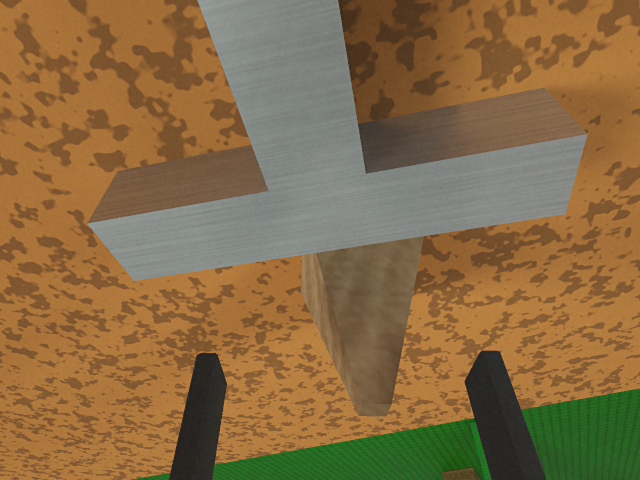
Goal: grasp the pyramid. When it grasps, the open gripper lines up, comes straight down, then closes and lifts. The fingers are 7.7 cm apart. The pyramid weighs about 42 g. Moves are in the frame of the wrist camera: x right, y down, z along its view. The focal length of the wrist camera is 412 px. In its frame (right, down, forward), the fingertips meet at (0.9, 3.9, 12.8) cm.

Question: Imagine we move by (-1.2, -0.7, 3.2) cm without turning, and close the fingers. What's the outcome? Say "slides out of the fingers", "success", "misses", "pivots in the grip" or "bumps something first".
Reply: success

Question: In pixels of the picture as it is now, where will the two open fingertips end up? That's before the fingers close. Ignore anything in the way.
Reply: (211, 323) and (409, 321)

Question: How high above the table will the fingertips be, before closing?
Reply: 3.3 cm
